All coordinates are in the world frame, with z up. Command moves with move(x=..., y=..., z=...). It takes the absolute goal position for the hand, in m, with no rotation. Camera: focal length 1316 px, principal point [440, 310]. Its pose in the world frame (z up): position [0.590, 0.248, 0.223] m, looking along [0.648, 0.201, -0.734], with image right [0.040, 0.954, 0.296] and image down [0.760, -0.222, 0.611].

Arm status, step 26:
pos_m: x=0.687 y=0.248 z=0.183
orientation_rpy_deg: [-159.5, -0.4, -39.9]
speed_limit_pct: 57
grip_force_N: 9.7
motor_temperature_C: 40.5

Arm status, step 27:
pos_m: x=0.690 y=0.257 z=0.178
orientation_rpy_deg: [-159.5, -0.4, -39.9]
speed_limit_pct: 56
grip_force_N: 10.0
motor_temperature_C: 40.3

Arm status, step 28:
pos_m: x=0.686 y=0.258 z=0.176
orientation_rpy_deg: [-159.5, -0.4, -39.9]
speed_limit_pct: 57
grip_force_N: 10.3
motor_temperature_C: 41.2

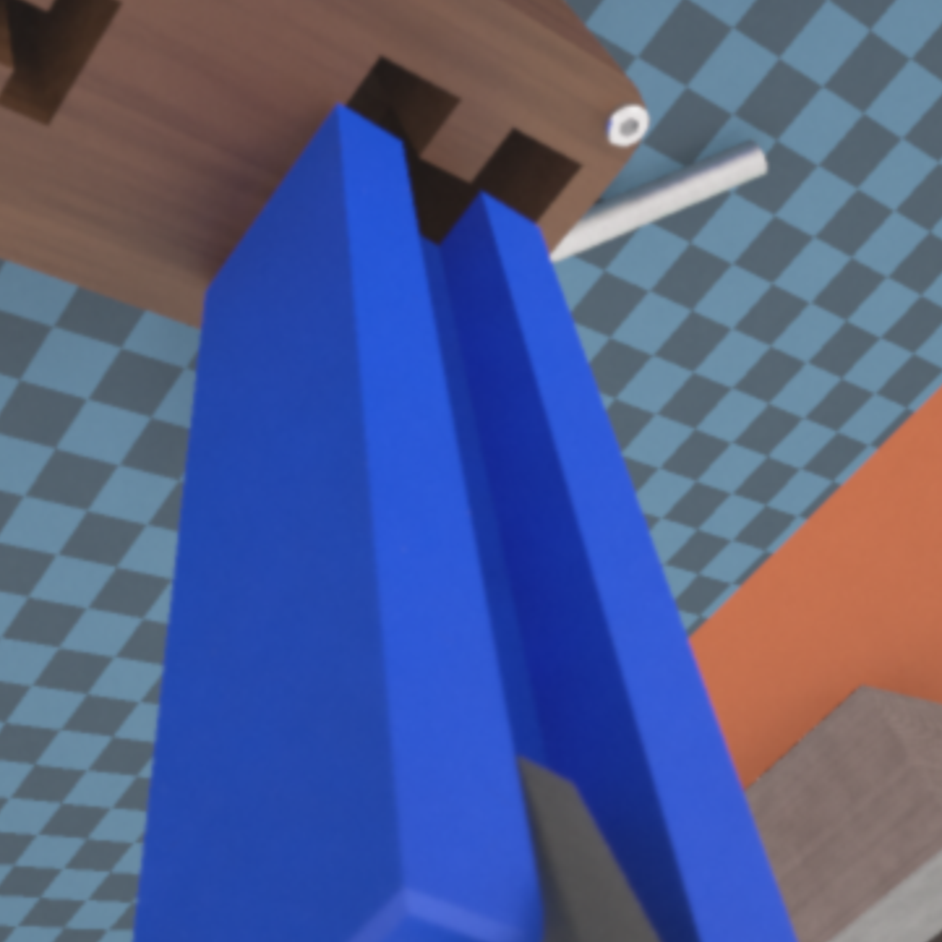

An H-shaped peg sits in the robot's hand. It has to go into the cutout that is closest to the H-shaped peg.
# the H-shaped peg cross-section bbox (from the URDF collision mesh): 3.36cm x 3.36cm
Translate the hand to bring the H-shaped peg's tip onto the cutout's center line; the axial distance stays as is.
move(x=0.684, y=0.265, z=0.176)
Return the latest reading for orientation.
[-159.5, -0.4, -39.9]
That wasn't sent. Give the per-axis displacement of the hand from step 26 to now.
x=-0.001 y=0.010 z=-0.007
